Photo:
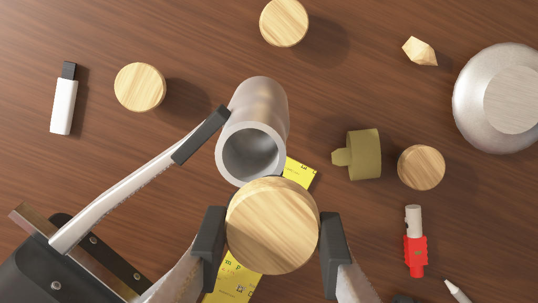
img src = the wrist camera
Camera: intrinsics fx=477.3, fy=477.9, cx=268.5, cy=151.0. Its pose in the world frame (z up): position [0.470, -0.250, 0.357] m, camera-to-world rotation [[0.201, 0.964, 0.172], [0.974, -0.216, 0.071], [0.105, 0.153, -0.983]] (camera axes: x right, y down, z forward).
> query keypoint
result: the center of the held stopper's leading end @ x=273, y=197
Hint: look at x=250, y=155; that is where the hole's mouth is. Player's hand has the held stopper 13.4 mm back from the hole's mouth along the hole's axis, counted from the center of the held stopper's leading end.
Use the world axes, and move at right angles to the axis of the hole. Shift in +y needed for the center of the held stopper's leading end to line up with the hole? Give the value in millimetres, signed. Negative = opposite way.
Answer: -7.0
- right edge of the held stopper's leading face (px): x=297, y=199

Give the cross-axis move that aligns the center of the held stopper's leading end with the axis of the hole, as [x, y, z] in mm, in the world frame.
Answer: [-14.6, -7.0, 0.6]

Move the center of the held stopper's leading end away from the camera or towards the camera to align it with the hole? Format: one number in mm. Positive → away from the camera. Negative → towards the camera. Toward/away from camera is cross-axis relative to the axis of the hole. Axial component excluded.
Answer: -12.0

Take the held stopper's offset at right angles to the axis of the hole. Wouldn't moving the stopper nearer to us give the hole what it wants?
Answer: Yes
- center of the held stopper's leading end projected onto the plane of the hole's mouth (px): x=273, y=185
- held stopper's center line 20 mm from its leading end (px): x=272, y=218

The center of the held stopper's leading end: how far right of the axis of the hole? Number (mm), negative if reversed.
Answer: 10.9

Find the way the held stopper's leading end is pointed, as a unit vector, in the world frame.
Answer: [-0.11, 0.15, -0.98]
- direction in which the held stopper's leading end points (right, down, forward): [0.02, -0.29, 0.96]

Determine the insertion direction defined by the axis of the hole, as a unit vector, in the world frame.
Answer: [-0.11, 0.15, -0.98]
